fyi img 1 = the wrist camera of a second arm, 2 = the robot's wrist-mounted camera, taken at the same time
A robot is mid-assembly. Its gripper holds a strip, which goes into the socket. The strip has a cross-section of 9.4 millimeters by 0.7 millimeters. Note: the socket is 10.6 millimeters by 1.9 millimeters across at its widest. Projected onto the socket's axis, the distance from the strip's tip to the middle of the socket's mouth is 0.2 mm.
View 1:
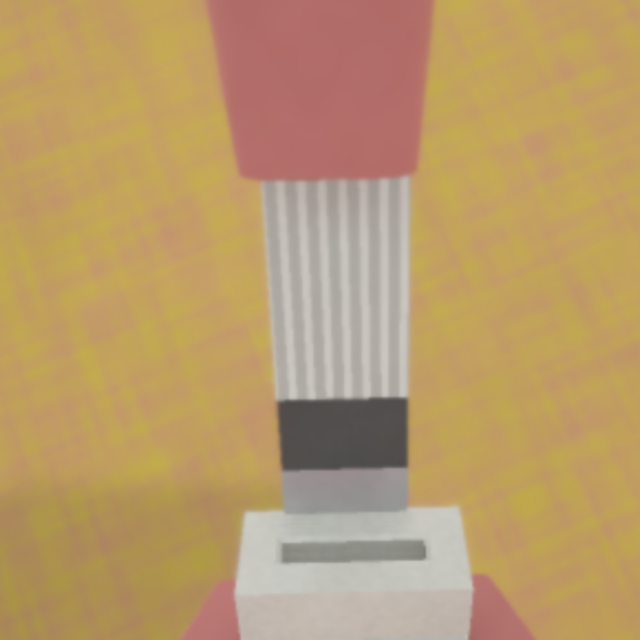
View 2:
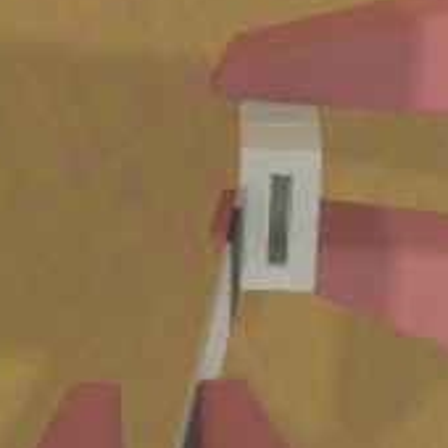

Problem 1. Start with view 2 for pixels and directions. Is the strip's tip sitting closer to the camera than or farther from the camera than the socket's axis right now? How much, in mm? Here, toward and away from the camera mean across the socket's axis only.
0 mm
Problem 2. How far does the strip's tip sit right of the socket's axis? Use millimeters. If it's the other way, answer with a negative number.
-4
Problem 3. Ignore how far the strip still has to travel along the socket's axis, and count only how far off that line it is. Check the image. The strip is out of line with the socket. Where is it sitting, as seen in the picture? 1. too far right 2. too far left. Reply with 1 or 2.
2
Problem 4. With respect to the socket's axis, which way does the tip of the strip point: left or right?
right
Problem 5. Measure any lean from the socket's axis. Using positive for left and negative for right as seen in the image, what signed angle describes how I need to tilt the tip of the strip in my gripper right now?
7°
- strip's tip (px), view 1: (345, 509)
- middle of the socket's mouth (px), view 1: (353, 548)
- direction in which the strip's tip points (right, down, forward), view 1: [0.02, 0.91, 0.42]
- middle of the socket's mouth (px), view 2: (278, 222)
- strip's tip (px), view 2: (241, 226)
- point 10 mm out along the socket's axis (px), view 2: (281, 282)
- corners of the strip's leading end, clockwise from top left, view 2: (239, 185), (246, 186), (244, 266), (237, 265)
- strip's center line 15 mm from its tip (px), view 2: (220, 321)
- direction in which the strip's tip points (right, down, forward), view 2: [0.18, -0.41, 0.90]
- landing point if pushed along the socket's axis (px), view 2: (241, 225)
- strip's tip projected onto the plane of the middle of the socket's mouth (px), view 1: (346, 511)
